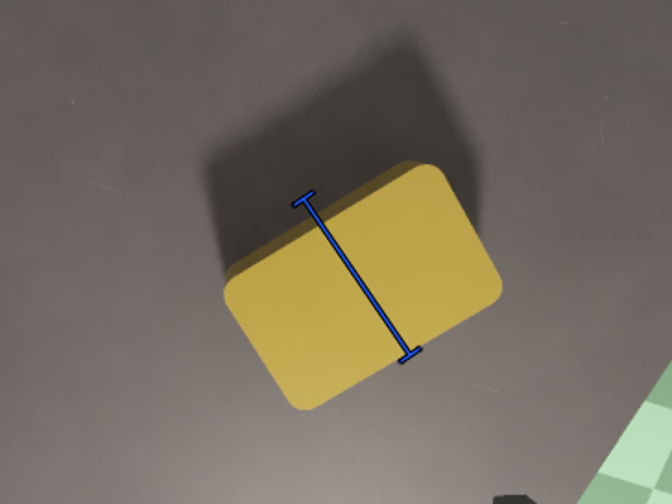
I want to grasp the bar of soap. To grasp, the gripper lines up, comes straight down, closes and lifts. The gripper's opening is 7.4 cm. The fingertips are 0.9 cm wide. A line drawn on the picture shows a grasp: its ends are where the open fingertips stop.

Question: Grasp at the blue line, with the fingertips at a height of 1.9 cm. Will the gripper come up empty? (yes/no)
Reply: no
